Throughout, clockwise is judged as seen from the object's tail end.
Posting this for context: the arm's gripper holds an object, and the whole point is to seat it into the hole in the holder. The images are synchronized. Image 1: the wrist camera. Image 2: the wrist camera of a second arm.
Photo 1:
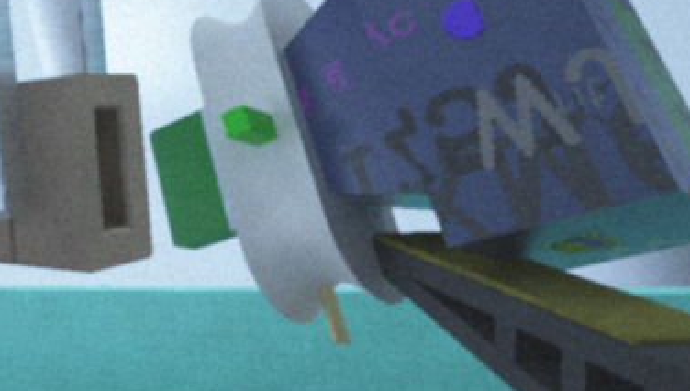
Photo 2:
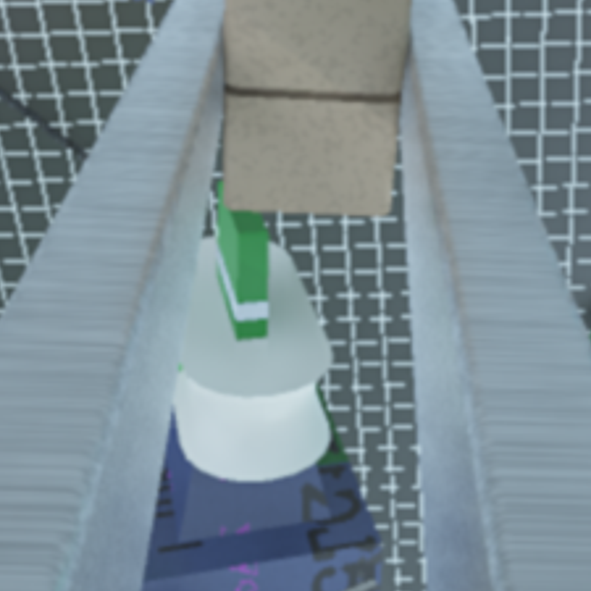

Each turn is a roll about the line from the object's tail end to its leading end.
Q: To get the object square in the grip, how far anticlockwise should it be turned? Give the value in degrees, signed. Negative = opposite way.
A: 16
